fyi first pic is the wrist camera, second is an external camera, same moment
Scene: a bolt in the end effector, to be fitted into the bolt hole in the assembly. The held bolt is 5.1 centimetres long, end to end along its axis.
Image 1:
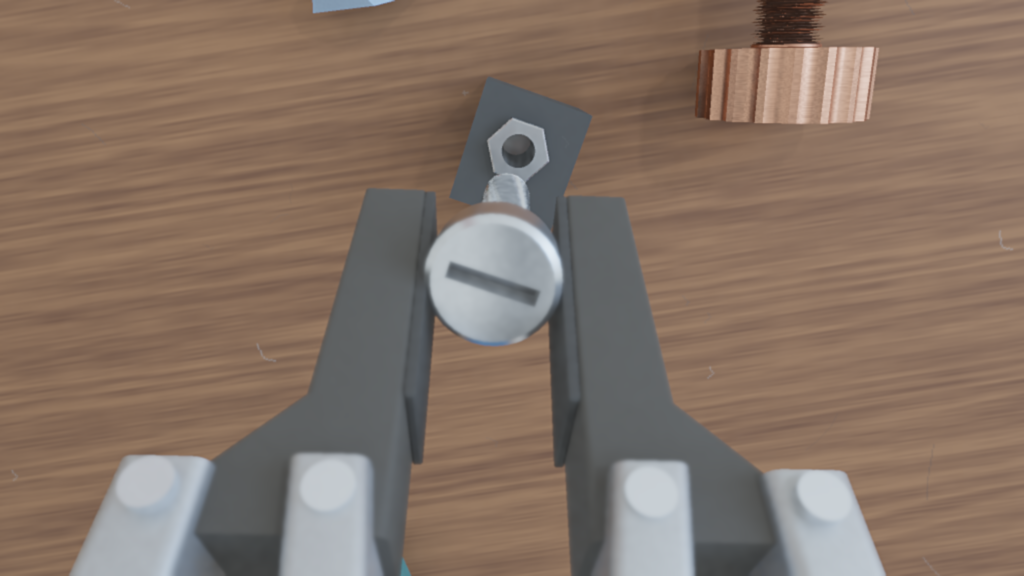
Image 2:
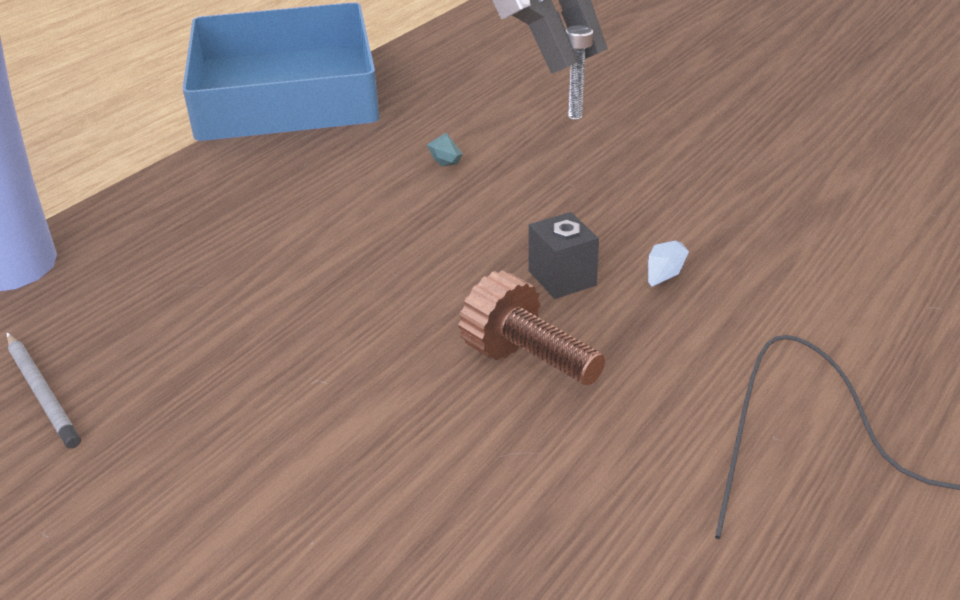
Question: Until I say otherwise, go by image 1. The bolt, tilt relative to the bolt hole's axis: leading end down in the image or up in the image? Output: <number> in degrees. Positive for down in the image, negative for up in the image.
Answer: -1

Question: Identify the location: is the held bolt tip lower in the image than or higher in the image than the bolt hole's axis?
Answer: Higher

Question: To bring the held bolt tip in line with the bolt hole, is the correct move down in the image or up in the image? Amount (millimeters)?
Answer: Down, 0.9 mm

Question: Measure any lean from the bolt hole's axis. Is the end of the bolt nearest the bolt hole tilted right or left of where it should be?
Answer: right

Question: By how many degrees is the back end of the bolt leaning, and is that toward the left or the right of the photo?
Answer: 2°, toward the left.

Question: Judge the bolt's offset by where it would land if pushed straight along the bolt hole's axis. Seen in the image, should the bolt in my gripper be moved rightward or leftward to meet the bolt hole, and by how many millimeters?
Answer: Rightward, 4.0 mm

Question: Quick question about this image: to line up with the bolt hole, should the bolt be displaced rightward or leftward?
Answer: It should be displaced rightward.
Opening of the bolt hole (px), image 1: [518, 151]
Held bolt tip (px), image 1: [506, 194]
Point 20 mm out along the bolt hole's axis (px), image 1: [520, 160]
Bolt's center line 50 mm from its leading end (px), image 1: [493, 281]
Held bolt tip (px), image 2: [575, 116]
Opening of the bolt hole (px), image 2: [566, 227]
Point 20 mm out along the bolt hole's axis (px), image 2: [567, 199]
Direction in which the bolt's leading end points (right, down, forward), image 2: [0.01, 0.82, 0.57]
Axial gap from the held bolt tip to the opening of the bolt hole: 73.8 mm
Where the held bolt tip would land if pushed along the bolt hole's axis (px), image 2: [572, 225]
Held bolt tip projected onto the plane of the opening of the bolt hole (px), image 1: [503, 147]
